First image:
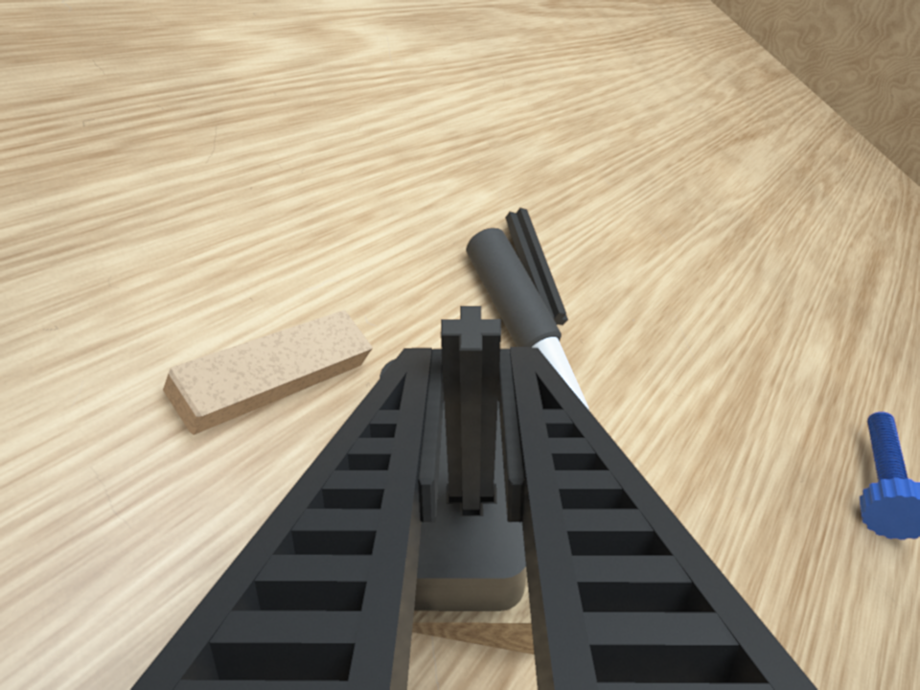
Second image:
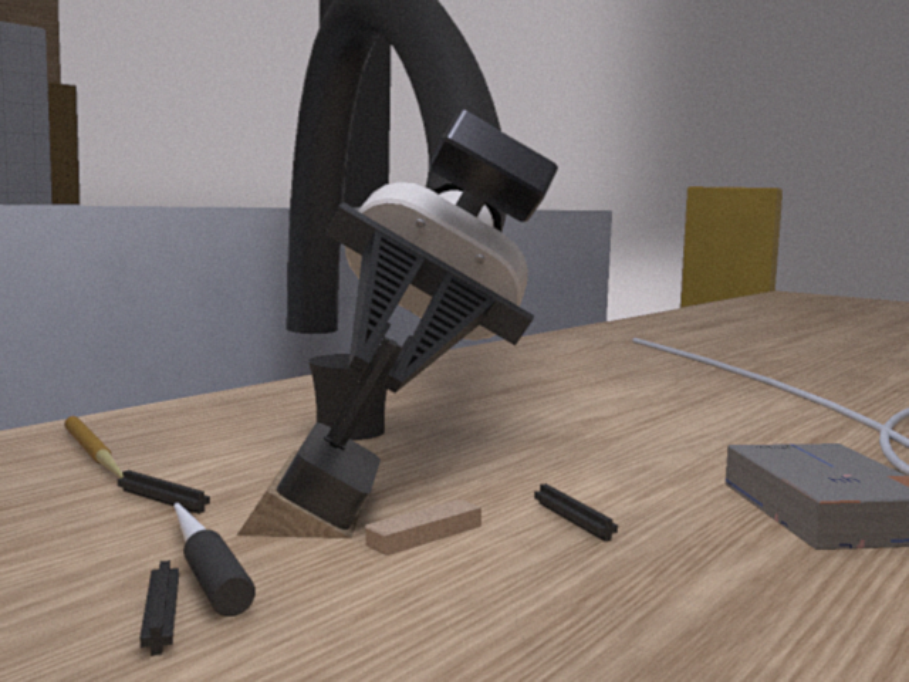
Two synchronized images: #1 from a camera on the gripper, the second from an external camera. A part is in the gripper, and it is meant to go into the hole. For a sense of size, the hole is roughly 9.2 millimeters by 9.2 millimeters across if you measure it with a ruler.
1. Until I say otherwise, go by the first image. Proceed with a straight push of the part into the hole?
Yes. It's lined up and straight, so guide it straight in.
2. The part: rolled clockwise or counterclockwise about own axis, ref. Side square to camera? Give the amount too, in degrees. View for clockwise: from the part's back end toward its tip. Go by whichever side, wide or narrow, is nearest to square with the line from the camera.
0°
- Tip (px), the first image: (471, 489)
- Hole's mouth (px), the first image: (471, 493)
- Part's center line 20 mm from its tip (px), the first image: (471, 434)
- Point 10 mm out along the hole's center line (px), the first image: (471, 467)
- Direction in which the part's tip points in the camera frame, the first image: [0.02, 0.65, 0.76]
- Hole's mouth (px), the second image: (334, 443)
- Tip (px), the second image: (335, 441)
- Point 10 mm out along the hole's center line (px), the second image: (345, 423)
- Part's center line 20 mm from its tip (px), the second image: (359, 400)
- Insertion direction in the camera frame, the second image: [-0.51, 0.85, 0.12]
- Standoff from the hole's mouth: 0.14 cm
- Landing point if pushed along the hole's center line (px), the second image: (334, 443)
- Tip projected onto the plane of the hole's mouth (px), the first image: (471, 493)
